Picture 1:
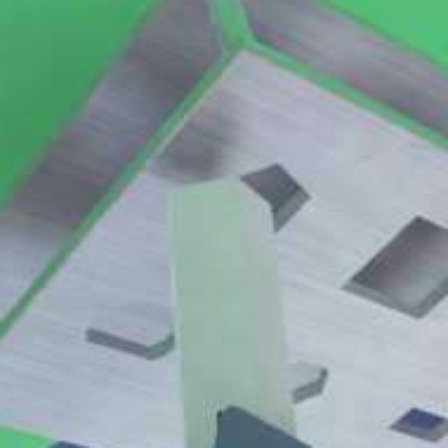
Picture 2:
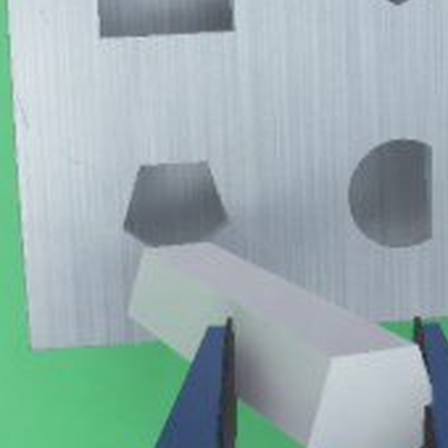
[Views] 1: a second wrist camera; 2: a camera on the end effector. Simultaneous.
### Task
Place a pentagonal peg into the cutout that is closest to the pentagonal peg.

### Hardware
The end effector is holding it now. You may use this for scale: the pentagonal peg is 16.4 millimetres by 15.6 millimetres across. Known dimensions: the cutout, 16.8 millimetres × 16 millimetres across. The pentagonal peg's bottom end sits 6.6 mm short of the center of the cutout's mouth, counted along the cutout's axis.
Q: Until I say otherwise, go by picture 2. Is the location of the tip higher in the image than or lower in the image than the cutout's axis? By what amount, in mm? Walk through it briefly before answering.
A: Tip at (178, 290), cutout at (175, 209)
Gap along the axis ≈ 6.6 mm
Pushed straight in, it lands at (173, 280)
Its miss has a component of 70.8 px down in the image
Scale that way ≈ 6.35 px/mm
Offset = 70.8 / 6.35 = 11.1 mm
Final answer: lower, 11.1 mm
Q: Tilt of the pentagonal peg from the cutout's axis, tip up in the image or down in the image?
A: down
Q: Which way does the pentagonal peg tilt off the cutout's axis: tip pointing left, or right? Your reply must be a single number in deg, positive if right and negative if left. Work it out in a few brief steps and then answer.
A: Tip at (178, 290)
50 mm back along its center line: (315, 376)
If it were straight, that would be at (226, 399)
The difference has a component of 91.0 px right
At about 8.47 px/mm, that's 91.0 / 8.47 = 10.7 mm
Its rear end leans asin(10.7 / 50) = 12° that way, so its tip points left
Final answer: -12
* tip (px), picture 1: (214, 207)
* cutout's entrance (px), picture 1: (258, 203)
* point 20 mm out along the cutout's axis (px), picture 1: (286, 297)
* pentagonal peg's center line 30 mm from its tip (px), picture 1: (230, 386)
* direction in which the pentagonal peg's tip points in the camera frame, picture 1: [-0.05, -0.89, 0.44]
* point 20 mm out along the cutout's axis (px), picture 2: (191, 237)
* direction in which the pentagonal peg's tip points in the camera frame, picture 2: [-0.36, -0.15, 0.92]
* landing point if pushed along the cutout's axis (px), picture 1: (206, 177)
